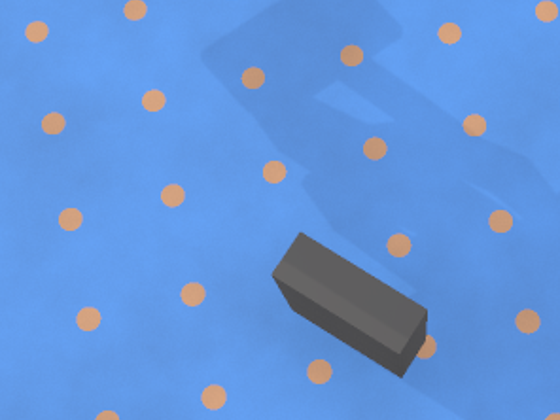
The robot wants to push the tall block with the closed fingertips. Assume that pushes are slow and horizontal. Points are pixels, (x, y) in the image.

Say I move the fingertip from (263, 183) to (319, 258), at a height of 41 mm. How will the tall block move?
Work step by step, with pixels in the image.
In the image, it goes mostly down.
The center of mass is at (354, 309). Projected to the push's height, it's at (352, 305).
The push's line passes through the center of mass.
Pushing down, through the center of mass, slides it with almost no turn.
Answer: It slides along with almost no turn.
